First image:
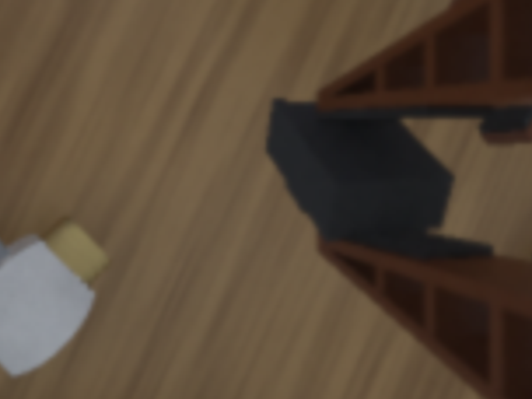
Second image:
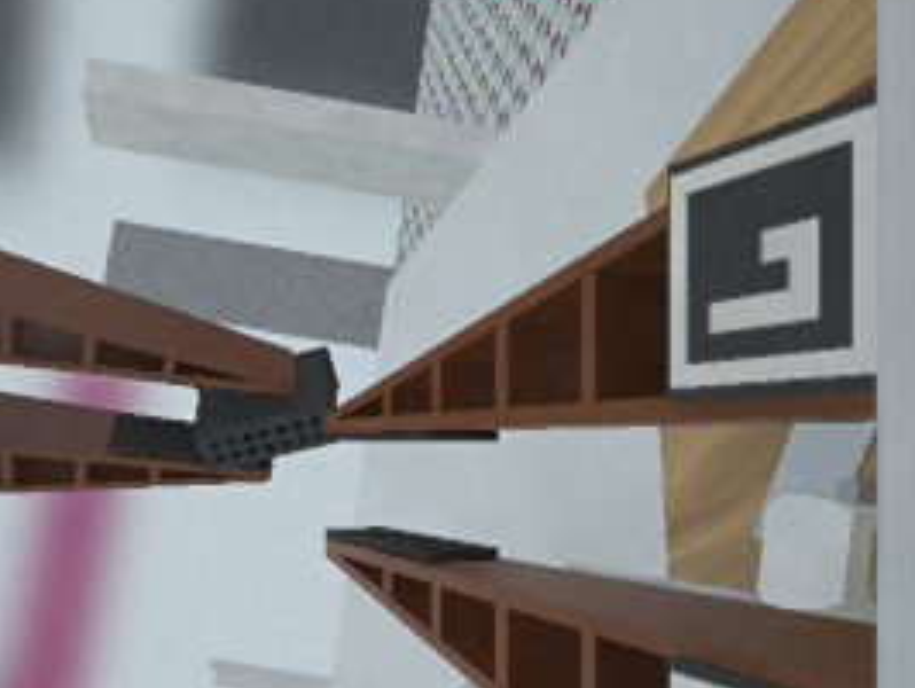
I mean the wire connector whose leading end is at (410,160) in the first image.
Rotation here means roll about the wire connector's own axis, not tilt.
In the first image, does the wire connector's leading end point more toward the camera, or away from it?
Away

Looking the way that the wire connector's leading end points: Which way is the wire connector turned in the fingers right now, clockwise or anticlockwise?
Clockwise

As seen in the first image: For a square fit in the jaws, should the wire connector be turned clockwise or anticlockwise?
Anticlockwise

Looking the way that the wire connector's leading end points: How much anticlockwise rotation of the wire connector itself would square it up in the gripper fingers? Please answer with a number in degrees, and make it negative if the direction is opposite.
+28

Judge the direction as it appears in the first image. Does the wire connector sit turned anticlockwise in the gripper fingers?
No
